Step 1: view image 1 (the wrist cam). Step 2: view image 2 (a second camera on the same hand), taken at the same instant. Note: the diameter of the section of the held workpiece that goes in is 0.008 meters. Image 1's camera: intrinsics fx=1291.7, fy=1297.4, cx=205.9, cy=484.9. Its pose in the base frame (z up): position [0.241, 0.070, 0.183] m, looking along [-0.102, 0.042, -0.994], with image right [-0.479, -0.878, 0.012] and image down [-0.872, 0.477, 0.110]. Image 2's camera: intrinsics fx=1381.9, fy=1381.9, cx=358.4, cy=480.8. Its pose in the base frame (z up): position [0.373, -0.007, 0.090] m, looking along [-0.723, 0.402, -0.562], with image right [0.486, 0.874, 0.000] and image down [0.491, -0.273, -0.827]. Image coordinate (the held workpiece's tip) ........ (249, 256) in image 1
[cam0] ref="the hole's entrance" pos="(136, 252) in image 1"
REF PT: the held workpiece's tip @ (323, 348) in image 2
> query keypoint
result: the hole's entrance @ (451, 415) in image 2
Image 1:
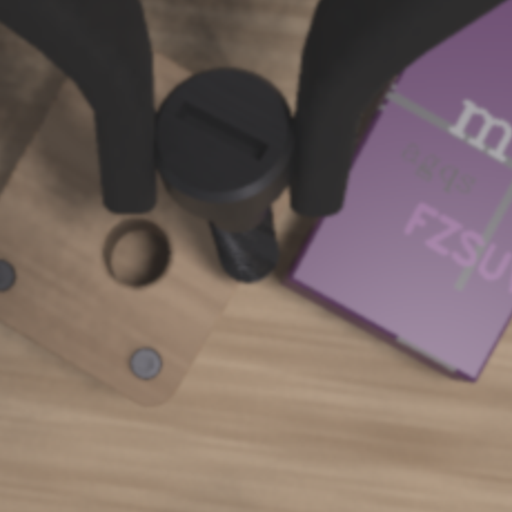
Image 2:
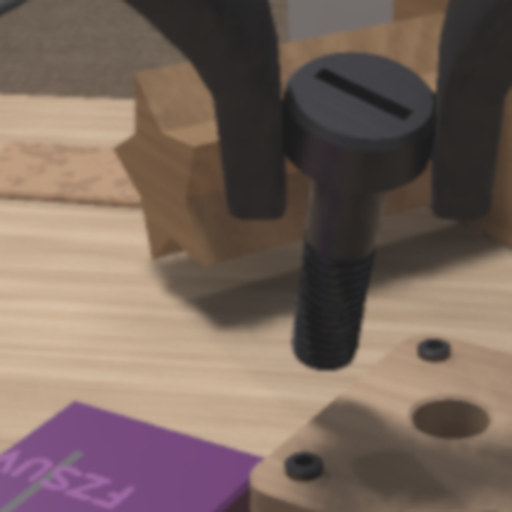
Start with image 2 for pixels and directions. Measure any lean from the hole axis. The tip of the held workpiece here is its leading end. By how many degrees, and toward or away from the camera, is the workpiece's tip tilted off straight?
17 degrees, away from the camera.
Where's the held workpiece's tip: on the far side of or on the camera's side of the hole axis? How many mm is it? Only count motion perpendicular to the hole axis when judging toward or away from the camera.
far side, 0.6 mm
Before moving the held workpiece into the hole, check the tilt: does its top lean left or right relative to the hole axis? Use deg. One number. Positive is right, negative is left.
8
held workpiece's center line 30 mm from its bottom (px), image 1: (226, 154)
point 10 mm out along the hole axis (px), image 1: (133, 246)
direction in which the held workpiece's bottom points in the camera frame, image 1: [0.11, 0.19, 0.97]
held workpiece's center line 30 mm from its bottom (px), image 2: (356, 140)
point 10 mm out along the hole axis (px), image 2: (454, 341)
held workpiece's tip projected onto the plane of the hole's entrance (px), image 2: (324, 411)
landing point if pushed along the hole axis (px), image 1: (246, 260)
